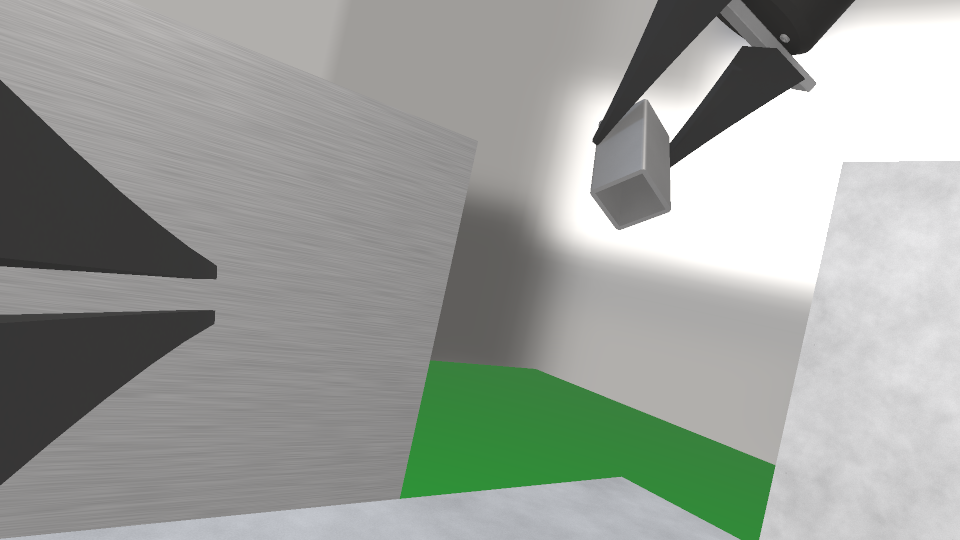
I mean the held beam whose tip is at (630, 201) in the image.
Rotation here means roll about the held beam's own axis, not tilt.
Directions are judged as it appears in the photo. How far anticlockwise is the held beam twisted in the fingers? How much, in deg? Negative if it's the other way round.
-15
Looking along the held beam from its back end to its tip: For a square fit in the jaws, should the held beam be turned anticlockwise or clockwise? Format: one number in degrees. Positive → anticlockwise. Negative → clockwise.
-15
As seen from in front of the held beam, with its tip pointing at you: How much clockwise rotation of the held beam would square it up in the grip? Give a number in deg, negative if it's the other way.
-15
